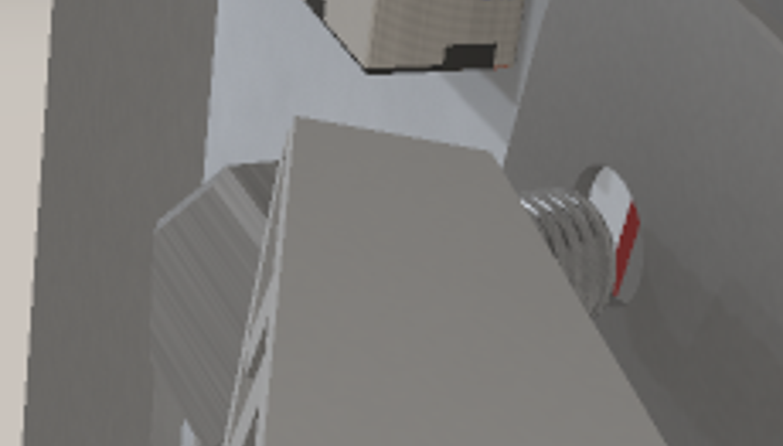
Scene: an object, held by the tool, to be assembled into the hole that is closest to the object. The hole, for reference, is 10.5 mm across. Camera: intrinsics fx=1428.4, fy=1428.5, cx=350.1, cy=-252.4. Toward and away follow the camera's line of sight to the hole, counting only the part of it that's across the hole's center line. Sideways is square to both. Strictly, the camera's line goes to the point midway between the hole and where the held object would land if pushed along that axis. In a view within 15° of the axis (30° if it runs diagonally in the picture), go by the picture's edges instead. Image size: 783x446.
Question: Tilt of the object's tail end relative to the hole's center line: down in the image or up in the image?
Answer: down
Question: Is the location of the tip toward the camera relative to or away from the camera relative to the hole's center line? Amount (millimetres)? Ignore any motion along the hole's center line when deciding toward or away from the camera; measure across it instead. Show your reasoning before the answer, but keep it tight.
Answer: Tip at [570, 254], hole at [604, 235]
Gap along the axis ≈ 3.4 mm
Pushed straight in, it lands at [608, 250]
Its miss has a component of 1.4 px toward the camera
Scale that way ≈ 6.8 px/mm
Offset = 1.4 / 6.8 = 0.2 mm
Answer: toward, 0.2 mm
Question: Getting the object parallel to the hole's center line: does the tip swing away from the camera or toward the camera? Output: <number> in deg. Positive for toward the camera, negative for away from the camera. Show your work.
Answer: If it were straight, the object would be seen about 60° from end-on
It's seen about 44° from end-on
Its tail end leans 60 - 44 = 16° toward the camera, so its tip points away from the camera
Answer: 16
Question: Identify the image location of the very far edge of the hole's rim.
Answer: [570, 239]
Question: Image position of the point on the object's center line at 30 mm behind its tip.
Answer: [244, 311]
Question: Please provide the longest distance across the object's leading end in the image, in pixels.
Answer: 135 px
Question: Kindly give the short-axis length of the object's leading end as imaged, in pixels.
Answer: 91 px
